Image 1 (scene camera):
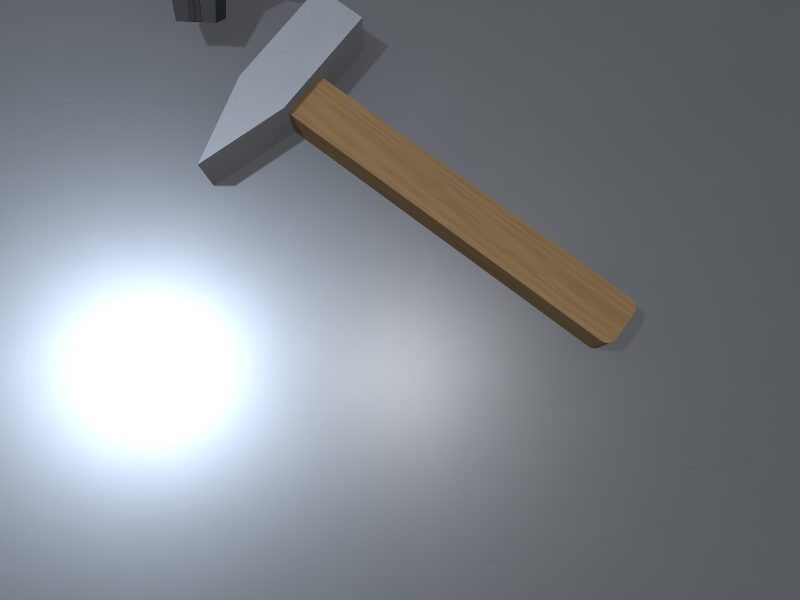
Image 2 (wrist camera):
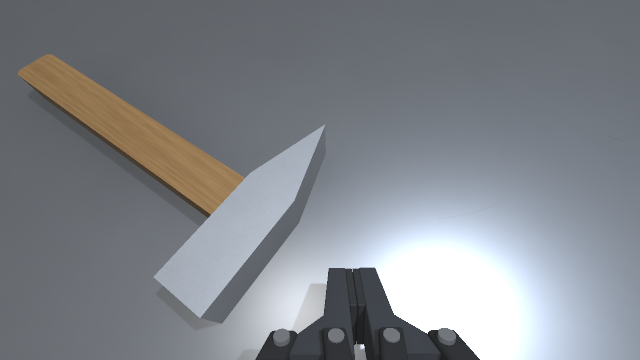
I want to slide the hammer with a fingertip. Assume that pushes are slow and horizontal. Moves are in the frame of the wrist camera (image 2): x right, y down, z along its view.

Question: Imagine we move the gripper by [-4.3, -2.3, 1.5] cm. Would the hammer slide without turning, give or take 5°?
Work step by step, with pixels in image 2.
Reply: The push goes from [351, 286] to [251, 222].
In image 2, it goes mostly left.
The center of mass is at [237, 213].
The push's line passes through the center of mass.
Pushing left, through the center of mass, slides it with almost no turn.
Answer: Yes
